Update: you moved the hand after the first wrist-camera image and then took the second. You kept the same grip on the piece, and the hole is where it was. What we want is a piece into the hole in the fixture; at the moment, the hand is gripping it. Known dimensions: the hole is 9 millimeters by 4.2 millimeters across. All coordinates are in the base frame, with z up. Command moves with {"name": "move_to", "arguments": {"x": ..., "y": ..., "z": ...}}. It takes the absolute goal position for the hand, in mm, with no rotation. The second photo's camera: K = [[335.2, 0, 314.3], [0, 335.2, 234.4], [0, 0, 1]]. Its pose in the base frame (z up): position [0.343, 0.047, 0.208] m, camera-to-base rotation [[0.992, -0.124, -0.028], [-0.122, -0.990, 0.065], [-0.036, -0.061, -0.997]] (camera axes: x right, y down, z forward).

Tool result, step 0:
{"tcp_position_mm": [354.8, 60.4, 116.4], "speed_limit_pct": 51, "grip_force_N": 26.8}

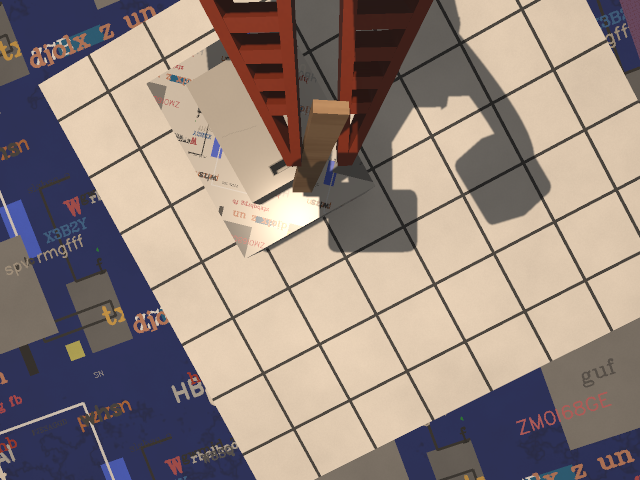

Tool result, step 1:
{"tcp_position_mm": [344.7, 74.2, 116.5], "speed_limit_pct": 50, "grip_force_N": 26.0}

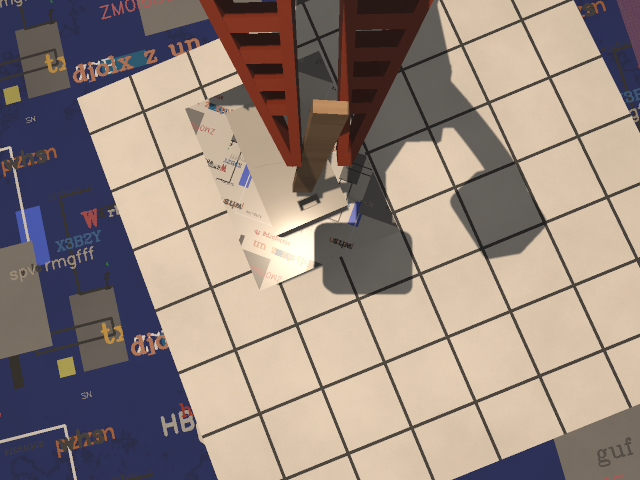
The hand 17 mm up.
{"name": "move_to", "arguments": {"x": 344.7, "y": 74.2, "z": 133.5}}
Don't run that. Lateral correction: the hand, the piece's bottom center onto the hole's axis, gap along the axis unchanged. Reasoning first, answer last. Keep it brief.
Now at [344.7, 74.2, 116.5]
Move by [2.0, -4.1, 0.0]
x: 344.7 + 2.0 = 346.7
y: 74.2 - 4.1 = 70.1
z: 116.5 + 0.0 = 116.5
=> {"name": "move_to", "arguments": {"x": 346.7, "y": 70.1, "z": 116.5}}
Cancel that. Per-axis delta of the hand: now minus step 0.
[-10.1, 13.8, 0.1]
